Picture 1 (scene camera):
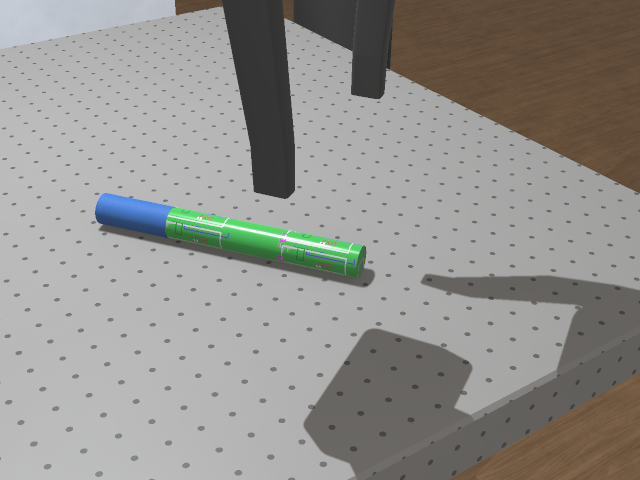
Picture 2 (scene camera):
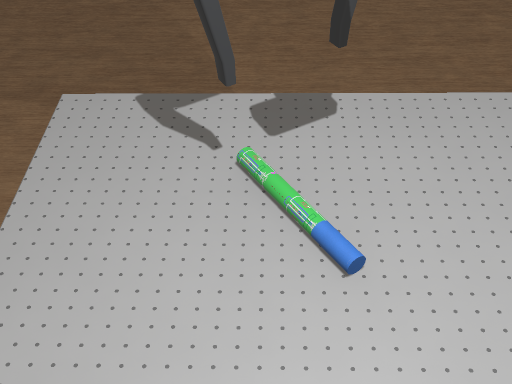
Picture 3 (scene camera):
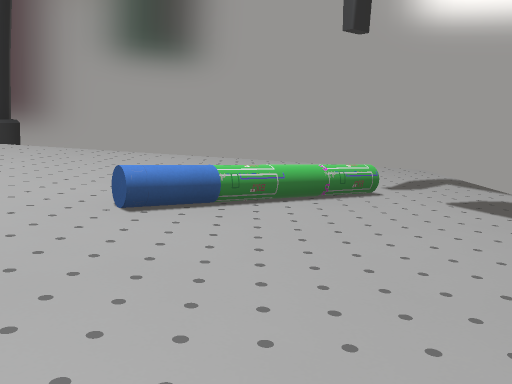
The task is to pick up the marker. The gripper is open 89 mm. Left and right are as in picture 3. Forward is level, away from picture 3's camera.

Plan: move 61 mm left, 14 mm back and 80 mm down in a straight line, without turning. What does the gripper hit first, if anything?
Nothing
